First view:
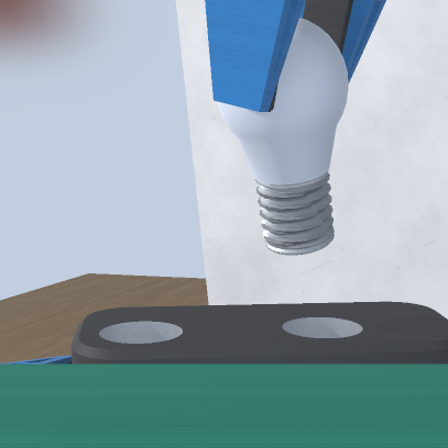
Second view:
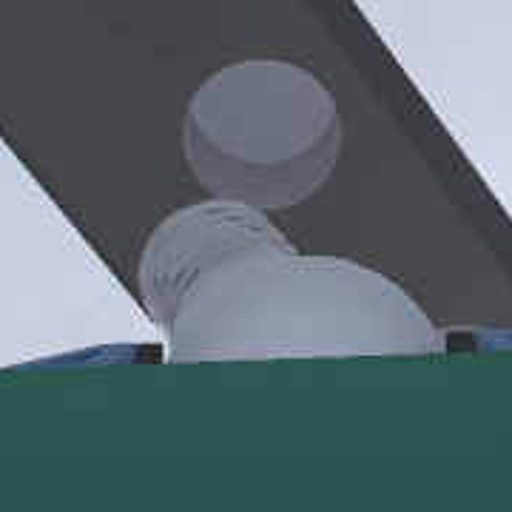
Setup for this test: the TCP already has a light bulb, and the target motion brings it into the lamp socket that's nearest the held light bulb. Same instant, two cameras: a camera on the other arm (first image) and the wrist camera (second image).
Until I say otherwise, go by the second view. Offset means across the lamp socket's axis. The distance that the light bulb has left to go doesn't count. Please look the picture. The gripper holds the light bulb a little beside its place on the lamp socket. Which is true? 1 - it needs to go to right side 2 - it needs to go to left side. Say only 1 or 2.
1
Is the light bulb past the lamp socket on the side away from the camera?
Yes
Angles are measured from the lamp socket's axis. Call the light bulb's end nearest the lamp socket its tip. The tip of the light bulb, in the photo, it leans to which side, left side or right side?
left
